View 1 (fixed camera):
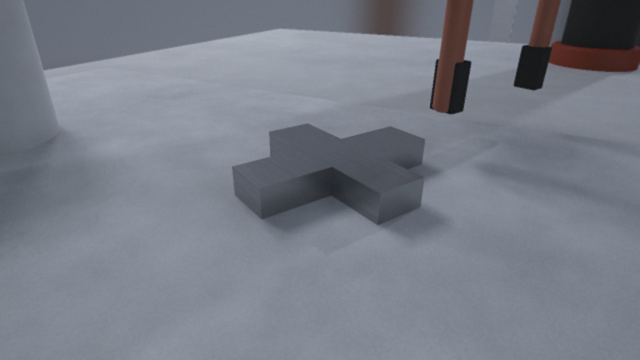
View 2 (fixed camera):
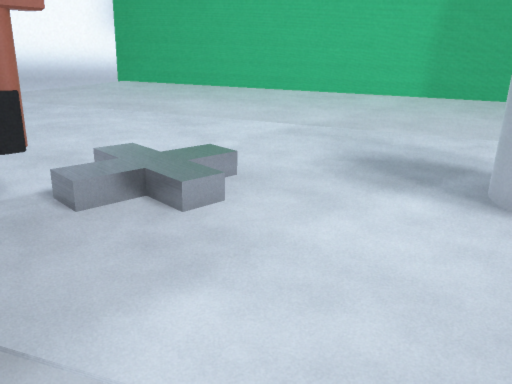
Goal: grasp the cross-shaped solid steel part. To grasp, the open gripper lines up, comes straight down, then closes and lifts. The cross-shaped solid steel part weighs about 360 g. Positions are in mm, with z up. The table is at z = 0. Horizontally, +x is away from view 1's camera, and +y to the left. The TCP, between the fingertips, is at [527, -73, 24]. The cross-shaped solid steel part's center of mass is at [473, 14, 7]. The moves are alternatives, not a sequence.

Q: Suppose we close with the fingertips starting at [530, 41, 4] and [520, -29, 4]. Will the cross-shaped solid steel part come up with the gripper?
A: No

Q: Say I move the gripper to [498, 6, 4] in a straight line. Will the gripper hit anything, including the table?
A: Yes

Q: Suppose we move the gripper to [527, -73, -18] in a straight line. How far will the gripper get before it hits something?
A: About 25 mm

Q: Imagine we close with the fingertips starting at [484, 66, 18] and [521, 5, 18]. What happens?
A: The fingers miss it, and close on air.

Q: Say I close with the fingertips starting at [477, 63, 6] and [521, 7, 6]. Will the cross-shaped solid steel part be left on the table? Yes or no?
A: No

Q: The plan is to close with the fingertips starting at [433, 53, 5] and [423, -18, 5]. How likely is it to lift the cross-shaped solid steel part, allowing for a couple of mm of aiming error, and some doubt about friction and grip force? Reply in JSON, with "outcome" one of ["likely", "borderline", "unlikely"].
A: {"outcome": "unlikely"}

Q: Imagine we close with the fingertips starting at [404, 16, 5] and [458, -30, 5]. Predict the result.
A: It slips out as the fingers close.

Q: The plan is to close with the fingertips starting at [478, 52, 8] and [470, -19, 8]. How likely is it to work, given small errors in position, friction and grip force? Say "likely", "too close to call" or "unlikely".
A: likely

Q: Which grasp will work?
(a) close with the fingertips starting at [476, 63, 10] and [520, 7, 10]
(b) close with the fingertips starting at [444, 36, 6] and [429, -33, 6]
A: (a)

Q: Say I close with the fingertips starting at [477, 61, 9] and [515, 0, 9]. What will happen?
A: It's held firmly, and lifts cleanly.
